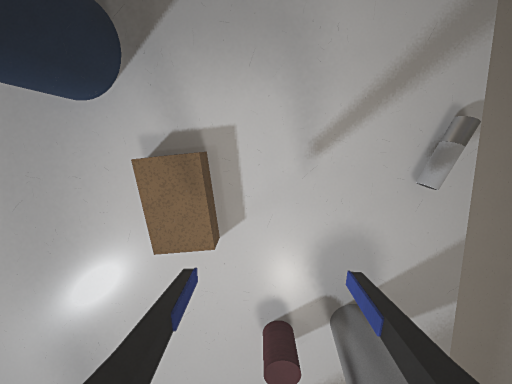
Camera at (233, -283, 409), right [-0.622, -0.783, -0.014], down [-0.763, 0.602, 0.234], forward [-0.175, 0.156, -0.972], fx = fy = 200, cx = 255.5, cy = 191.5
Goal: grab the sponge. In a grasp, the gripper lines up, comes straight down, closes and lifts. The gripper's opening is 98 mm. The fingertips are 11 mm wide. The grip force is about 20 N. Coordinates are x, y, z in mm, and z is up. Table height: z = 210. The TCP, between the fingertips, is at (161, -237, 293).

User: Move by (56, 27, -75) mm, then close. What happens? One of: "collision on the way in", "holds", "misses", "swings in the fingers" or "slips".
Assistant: collision on the way in

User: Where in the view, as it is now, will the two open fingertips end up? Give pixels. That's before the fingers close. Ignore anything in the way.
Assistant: (162, 202) and (260, 203)

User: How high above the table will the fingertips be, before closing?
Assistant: 8 mm
